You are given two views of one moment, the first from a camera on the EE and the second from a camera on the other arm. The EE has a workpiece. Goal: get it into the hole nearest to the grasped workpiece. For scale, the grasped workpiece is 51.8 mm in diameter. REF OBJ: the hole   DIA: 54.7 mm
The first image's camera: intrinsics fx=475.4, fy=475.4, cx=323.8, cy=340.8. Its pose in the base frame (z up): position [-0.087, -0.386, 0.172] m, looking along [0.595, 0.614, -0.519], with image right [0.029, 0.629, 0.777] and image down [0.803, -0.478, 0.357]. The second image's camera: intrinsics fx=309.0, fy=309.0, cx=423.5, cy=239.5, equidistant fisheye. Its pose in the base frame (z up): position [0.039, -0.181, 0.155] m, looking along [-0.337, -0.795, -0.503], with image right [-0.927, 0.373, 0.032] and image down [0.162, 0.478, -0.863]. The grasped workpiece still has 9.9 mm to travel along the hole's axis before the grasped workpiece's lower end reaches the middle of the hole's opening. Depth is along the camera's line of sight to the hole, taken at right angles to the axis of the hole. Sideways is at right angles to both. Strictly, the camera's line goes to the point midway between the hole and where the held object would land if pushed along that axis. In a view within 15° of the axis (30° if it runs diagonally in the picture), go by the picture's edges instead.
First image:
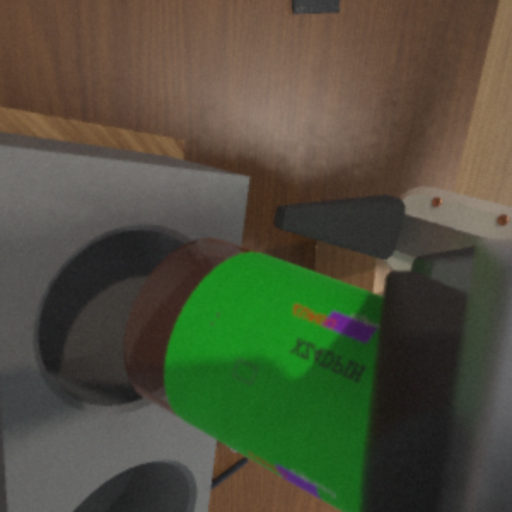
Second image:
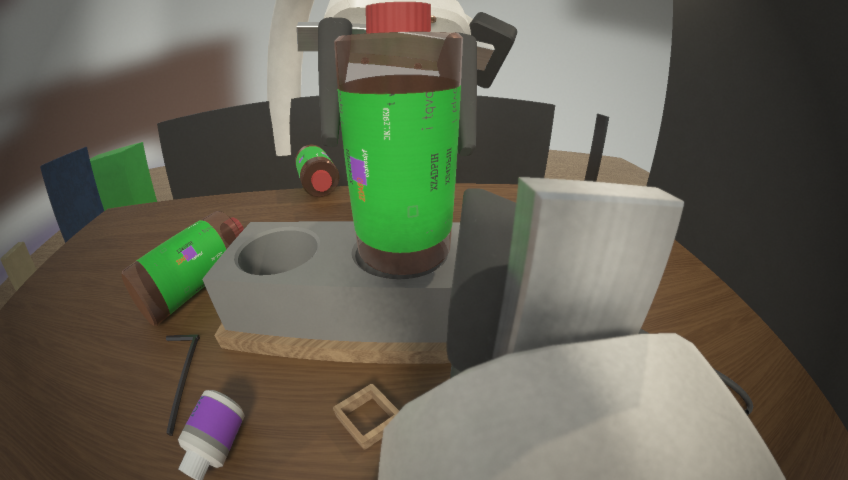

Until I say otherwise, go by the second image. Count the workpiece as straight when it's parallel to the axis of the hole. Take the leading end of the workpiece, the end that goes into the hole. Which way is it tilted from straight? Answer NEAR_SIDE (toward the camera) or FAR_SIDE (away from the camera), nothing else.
FAR_SIDE
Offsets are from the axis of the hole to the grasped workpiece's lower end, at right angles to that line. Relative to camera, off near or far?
Near
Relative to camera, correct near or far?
Far
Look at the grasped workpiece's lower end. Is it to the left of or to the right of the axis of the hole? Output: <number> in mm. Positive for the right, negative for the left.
2.6
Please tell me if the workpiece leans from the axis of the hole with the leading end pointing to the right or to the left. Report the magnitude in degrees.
Right, 2°
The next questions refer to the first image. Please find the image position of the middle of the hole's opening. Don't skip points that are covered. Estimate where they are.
(140, 324)
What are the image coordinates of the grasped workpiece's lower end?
(191, 321)
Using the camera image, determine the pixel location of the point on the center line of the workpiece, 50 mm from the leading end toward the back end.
(335, 386)
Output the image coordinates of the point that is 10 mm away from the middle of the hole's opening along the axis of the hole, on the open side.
(160, 336)
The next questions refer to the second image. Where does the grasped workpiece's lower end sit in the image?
(404, 244)
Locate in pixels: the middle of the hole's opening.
(399, 249)
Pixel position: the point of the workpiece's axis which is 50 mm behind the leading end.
(401, 162)
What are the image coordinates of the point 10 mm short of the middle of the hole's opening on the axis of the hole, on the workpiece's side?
(399, 235)
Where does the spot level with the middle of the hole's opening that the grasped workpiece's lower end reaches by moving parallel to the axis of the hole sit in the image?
(404, 259)
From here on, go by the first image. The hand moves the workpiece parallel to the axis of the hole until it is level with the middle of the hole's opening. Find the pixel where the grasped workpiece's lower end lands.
(171, 310)
